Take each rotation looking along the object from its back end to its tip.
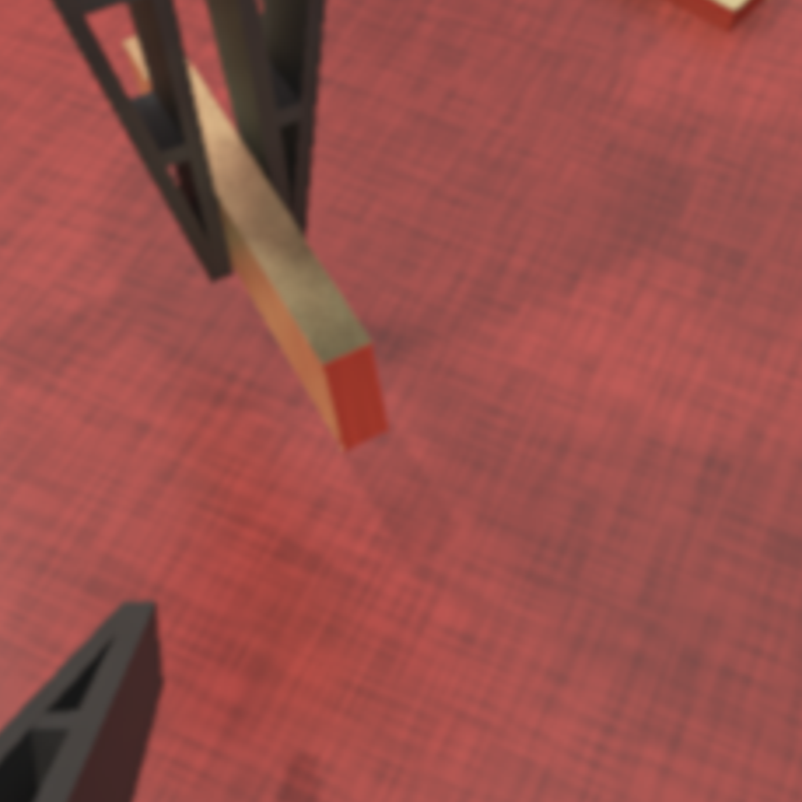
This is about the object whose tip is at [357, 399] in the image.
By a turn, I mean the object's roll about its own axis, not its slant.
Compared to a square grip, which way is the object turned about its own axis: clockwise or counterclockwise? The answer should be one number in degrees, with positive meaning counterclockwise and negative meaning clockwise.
-3
